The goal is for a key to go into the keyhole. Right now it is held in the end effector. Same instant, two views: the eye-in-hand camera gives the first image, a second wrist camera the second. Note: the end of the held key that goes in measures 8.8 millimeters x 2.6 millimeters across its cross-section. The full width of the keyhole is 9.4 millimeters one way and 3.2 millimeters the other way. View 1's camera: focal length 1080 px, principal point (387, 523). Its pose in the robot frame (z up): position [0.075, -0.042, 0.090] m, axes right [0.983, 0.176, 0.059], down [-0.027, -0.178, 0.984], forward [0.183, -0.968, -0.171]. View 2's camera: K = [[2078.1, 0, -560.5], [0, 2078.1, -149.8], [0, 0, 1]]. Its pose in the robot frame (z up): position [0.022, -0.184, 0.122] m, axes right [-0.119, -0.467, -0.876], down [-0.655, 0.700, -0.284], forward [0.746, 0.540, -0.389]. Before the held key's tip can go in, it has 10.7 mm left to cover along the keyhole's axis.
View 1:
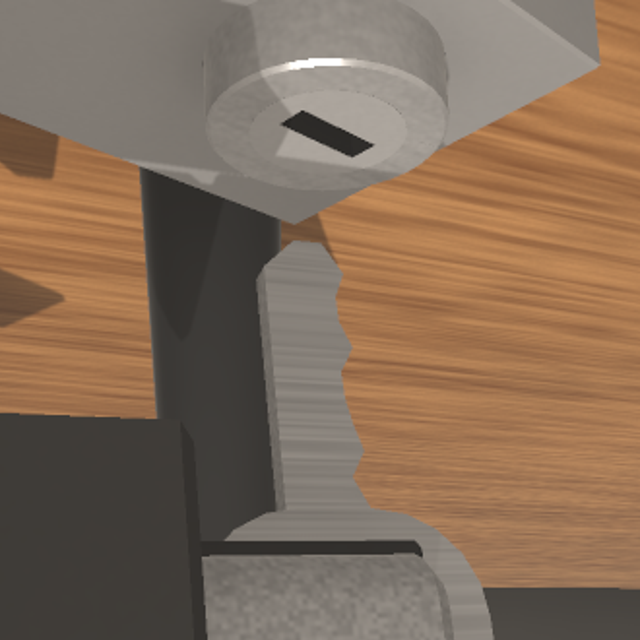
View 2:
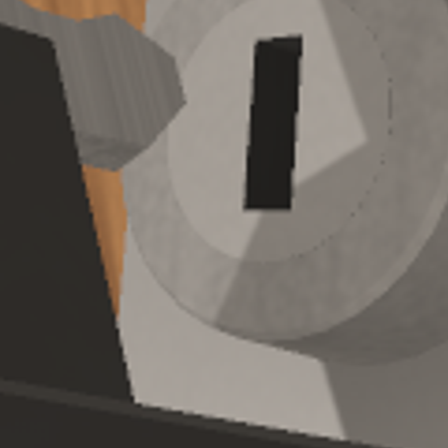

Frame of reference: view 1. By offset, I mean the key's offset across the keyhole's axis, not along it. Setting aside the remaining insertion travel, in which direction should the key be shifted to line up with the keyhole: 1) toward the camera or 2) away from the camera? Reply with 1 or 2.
1
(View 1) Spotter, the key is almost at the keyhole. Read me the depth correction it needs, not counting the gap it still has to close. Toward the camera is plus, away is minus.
+1 mm
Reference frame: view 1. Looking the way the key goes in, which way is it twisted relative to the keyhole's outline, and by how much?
Counterclockwise, 24.2°
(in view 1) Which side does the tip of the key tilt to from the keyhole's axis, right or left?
left
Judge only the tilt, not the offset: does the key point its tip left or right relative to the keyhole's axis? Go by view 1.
left
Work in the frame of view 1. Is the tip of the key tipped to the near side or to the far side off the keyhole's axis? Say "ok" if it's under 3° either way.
far side
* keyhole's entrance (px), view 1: (328, 134)
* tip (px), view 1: (303, 248)
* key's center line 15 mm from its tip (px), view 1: (318, 398)
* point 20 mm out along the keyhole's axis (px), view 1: (339, 338)
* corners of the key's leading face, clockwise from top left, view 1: (293, 240), (321, 243), (312, 257), (285, 254)
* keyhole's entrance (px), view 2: (273, 123)
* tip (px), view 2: (163, 92)
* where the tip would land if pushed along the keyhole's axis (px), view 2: (317, 142)
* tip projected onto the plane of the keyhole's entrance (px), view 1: (298, 142)
